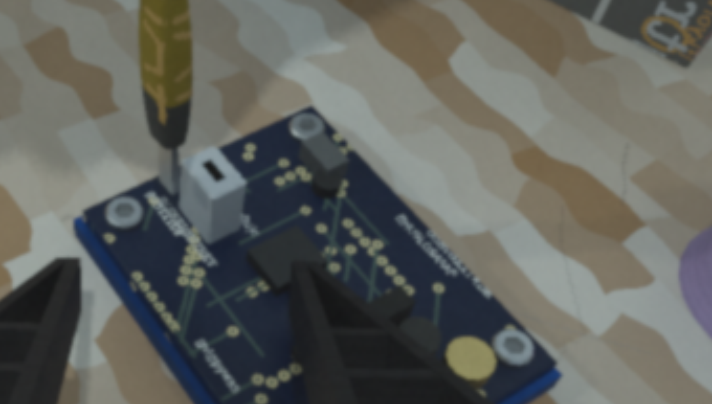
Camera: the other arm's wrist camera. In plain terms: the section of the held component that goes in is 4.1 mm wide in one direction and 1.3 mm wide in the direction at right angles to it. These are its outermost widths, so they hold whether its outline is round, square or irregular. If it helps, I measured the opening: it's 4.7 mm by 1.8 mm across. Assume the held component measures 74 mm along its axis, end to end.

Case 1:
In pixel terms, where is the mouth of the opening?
(213, 170)

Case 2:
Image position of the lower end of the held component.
(168, 186)

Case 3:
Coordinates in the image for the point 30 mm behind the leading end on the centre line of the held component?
(165, 40)

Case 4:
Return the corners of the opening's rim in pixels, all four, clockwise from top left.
(201, 163), (210, 159), (225, 177), (216, 182)

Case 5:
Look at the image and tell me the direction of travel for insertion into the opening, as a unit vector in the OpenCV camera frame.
[-0.03, 0.56, 0.83]

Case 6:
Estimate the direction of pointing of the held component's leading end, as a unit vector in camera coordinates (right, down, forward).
[0.01, 0.60, 0.80]

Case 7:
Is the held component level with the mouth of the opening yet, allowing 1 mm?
yes

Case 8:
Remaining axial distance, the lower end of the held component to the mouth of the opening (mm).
0.3 mm

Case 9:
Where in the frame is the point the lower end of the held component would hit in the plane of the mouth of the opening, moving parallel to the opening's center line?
(168, 187)

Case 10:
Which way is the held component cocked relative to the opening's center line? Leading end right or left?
right

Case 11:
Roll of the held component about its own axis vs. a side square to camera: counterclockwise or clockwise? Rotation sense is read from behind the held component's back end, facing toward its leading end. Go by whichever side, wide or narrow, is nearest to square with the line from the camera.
counterclockwise

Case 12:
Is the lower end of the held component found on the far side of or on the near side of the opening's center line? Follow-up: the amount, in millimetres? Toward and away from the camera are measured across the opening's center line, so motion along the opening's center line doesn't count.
near side, 4.1 mm

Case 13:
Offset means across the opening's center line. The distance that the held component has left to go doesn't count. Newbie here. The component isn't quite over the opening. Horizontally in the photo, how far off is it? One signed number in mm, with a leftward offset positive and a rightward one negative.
+7.2 mm

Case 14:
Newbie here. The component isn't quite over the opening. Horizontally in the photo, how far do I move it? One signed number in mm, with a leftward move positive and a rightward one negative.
-7.2 mm

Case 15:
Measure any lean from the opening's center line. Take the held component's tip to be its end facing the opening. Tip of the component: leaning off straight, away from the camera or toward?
Toward

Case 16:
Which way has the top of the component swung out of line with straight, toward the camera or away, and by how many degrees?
Away from the camera, 2.3°
